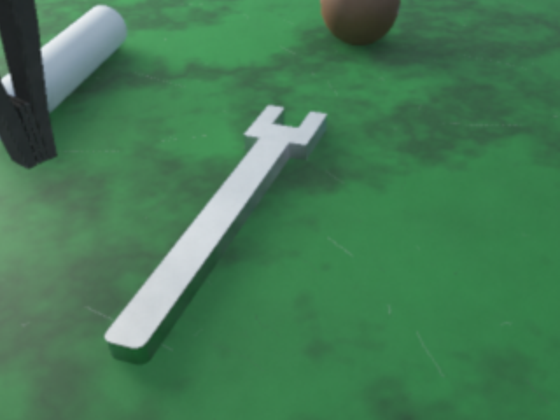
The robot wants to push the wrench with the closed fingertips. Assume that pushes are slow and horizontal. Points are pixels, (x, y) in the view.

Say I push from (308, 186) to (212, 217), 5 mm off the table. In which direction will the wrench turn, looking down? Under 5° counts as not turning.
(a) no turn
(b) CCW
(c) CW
c
